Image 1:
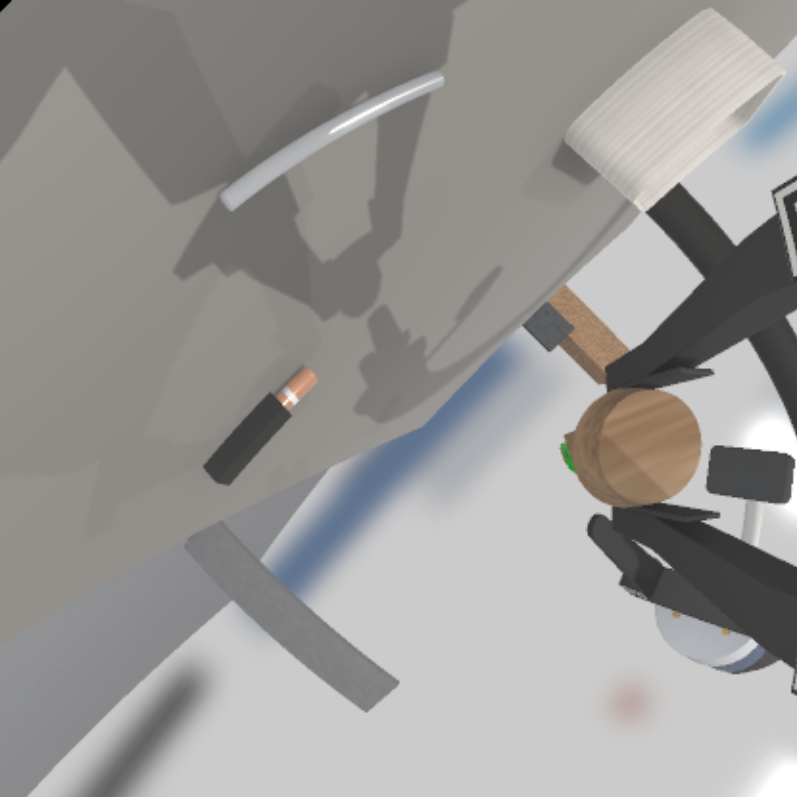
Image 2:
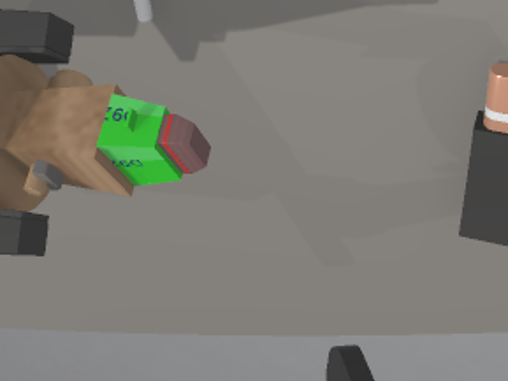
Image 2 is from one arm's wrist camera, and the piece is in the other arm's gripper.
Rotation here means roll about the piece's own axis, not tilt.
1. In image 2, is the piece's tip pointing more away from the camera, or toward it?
toward

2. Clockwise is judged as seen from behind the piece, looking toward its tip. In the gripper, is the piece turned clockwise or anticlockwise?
anticlockwise

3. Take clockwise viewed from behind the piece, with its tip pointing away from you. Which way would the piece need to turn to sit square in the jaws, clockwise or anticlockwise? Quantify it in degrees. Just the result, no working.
clockwise, 18°

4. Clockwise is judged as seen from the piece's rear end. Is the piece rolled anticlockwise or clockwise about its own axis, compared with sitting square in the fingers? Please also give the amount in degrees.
anticlockwise, 18°
